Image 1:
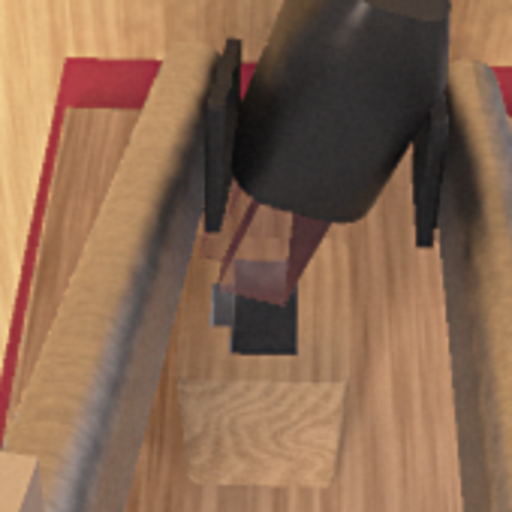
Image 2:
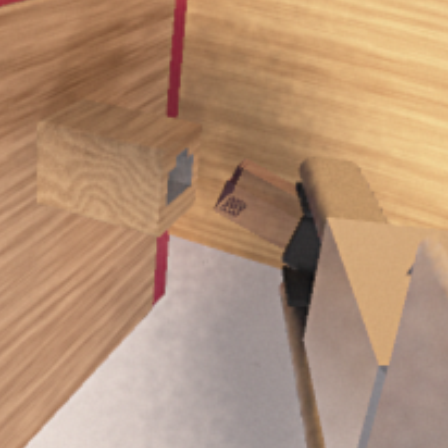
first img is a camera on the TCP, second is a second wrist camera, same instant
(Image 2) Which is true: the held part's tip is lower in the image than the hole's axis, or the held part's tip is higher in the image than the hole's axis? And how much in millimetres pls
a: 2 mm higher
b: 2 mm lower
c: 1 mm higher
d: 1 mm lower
c

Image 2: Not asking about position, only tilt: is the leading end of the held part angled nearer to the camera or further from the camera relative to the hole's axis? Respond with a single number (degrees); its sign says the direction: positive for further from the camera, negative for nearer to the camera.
-7

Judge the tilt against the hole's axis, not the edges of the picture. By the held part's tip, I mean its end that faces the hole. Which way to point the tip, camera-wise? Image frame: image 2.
Away from the camera.

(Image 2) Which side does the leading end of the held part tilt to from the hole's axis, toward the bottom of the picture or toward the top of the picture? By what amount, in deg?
15° up

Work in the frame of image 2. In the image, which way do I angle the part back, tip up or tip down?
Tip down
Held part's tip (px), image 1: (255, 251)
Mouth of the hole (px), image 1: (264, 306)
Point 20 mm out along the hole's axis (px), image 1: (266, 189)
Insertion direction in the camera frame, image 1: [0.00, 0.74, 0.67]
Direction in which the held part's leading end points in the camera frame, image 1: [-0.28, 0.71, 0.65]
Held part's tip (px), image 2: (229, 186)
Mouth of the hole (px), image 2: (180, 179)
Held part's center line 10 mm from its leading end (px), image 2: (276, 212)
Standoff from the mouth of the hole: 10 mm
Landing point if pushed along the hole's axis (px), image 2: (180, 174)
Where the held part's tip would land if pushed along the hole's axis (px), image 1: (255, 305)

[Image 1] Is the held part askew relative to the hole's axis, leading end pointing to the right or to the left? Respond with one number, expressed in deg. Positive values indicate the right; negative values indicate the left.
-17

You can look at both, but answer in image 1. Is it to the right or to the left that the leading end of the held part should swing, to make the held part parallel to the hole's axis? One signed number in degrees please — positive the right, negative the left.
+17

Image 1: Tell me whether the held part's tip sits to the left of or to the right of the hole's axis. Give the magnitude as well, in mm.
1 mm left
